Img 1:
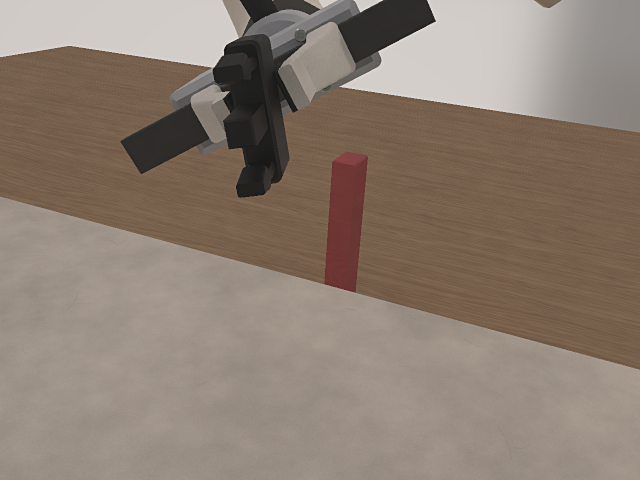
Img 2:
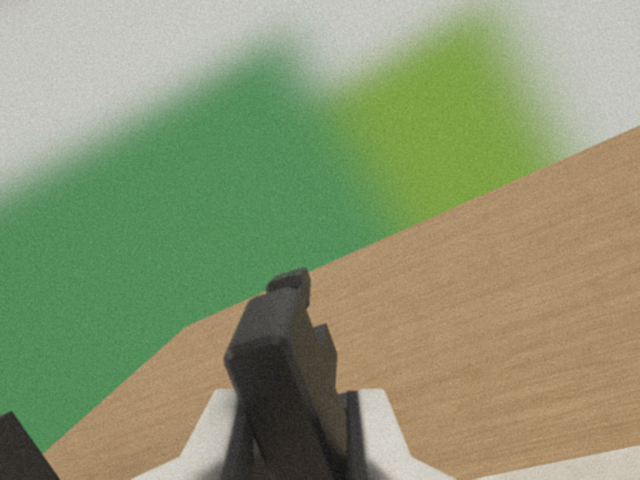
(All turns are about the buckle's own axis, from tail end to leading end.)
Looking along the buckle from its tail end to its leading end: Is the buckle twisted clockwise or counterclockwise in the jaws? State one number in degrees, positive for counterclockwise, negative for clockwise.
19
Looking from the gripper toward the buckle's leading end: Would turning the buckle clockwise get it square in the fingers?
yes
